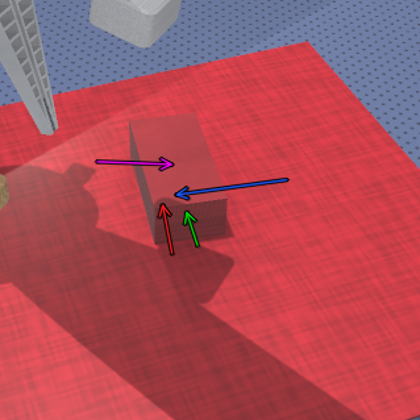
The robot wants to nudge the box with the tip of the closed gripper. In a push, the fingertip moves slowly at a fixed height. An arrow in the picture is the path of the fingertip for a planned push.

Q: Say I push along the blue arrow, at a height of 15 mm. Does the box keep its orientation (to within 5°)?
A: No.
